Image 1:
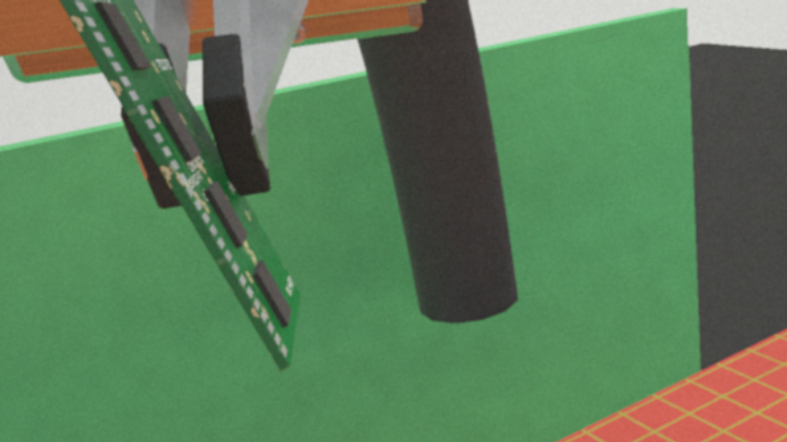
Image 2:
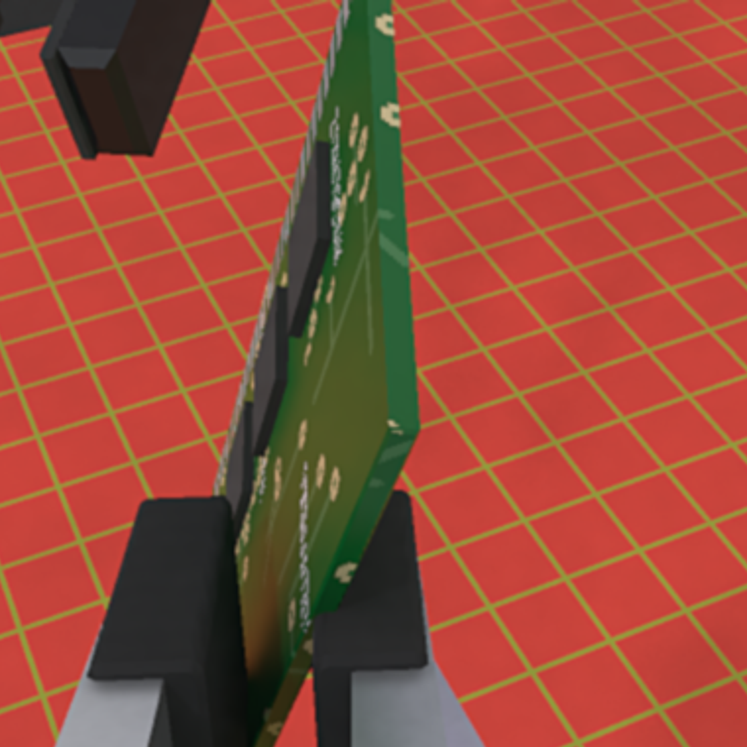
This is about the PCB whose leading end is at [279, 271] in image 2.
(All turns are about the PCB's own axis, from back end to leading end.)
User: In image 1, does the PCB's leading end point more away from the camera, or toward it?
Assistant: Toward
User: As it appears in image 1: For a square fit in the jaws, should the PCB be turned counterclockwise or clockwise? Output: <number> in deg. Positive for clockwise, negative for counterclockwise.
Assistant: 16
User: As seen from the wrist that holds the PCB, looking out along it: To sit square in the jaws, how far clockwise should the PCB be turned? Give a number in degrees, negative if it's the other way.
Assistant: -16
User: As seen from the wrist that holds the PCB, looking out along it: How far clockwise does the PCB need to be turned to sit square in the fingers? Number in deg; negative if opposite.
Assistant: -16
